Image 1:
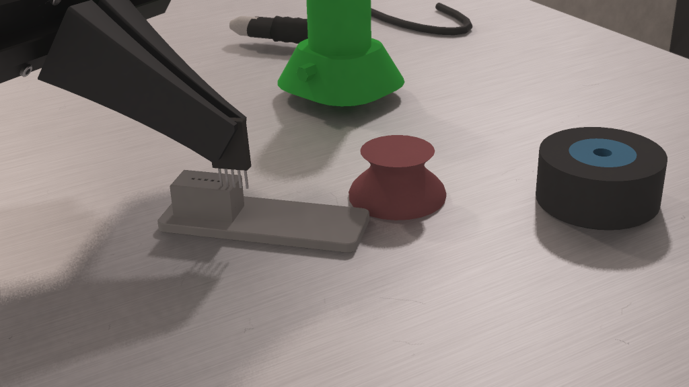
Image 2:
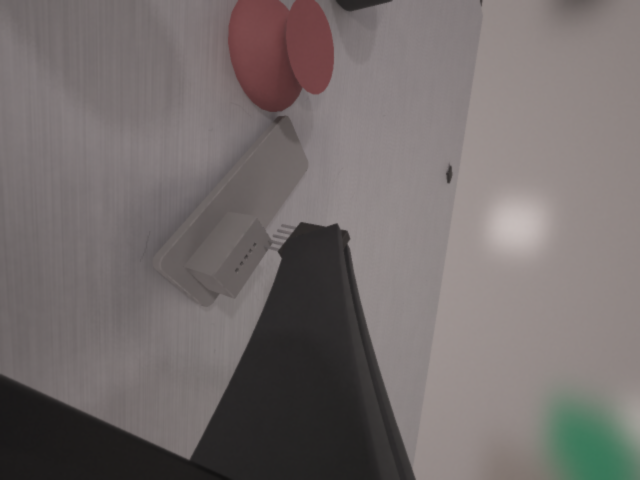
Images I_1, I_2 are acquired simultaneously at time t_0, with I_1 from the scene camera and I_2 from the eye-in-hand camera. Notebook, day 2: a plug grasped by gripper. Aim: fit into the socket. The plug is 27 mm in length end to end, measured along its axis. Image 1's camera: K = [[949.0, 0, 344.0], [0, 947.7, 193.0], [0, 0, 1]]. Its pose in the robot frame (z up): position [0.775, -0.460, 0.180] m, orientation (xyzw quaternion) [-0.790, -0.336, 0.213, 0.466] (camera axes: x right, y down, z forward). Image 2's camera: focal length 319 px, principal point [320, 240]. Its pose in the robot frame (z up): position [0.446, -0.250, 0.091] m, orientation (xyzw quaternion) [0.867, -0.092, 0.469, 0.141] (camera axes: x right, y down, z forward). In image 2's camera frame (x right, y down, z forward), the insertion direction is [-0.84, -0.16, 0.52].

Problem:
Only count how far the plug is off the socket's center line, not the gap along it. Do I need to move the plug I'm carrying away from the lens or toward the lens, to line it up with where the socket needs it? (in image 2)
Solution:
I need to move it toward the lens.
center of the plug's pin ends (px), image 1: [234, 187]
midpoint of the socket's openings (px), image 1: [205, 179]
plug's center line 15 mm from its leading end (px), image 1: [229, 149]
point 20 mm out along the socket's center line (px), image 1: [200, 130]
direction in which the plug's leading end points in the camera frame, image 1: [0.06, 0.90, 0.44]
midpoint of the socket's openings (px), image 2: [246, 257]
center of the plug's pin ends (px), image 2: [273, 235]
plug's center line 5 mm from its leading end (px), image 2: [284, 238]
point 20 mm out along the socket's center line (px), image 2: [297, 270]
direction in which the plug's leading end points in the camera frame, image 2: [-0.81, -0.18, 0.56]
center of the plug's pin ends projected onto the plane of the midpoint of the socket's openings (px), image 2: [272, 235]
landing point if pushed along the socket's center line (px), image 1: [234, 188]
